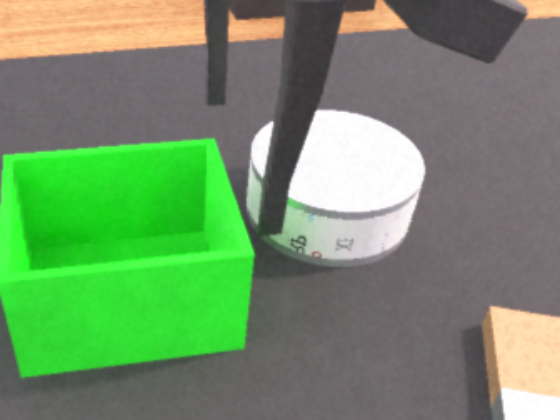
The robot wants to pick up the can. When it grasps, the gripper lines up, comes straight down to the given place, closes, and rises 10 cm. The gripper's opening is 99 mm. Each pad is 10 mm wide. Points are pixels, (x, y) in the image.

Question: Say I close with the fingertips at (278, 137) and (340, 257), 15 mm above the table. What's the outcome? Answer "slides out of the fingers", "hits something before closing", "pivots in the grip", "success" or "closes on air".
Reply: success
